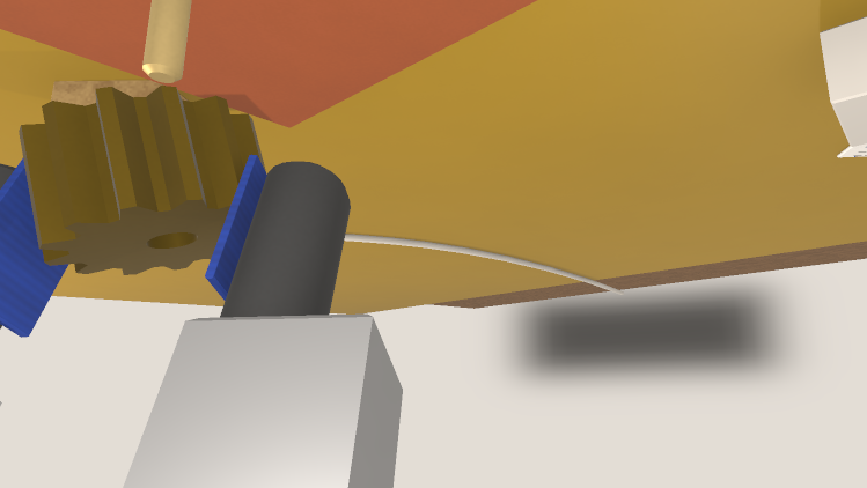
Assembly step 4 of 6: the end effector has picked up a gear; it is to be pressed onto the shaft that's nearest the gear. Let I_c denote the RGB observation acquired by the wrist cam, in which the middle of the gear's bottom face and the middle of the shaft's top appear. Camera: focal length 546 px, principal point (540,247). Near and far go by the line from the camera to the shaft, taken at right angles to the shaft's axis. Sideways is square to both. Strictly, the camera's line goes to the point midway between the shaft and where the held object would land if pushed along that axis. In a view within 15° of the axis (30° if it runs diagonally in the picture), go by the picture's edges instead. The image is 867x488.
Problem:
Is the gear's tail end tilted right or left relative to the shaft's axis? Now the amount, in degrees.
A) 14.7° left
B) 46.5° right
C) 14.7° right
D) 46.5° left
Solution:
C

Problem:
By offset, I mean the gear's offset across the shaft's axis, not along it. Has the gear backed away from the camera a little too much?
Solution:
Yes

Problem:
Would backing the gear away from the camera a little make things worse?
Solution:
Yes

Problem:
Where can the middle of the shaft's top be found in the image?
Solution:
(161,77)

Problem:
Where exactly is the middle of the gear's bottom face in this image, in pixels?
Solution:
(150,139)

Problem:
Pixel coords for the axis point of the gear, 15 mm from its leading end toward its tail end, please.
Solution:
(167,215)

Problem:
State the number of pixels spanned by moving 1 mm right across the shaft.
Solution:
7.0

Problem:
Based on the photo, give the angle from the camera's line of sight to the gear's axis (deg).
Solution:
61.6°

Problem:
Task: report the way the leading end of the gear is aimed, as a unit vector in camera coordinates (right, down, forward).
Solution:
[-0.32, -0.93, 0.18]

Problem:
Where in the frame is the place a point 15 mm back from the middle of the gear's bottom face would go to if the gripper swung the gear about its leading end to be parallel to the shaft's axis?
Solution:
(139,219)

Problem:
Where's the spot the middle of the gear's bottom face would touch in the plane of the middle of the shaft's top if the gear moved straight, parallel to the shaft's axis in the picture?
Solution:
(157,86)
